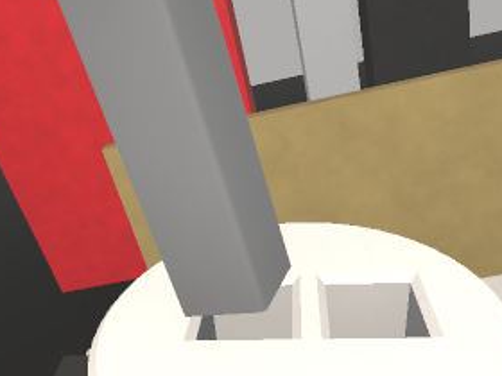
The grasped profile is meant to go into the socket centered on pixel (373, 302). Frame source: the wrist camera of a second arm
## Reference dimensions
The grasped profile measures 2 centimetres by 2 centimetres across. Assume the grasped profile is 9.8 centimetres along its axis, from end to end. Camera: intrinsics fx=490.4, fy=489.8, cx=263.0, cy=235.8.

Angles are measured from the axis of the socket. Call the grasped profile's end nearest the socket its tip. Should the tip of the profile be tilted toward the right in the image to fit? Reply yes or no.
no
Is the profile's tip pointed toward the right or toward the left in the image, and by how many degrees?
Toward the right, 13°
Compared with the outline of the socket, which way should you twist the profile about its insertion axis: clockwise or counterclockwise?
Twist it counterclockwise.
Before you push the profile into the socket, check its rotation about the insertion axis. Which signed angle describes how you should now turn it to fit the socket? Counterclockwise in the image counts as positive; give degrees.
+15°
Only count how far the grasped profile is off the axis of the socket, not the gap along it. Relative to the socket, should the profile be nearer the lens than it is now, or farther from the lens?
Farther
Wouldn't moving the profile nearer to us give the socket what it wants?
No
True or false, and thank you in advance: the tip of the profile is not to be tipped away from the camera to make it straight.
False
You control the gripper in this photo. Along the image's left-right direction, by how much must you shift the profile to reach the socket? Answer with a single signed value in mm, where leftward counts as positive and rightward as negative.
-30.4 mm
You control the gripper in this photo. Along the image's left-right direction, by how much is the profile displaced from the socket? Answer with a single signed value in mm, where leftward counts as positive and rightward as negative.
+30.4 mm
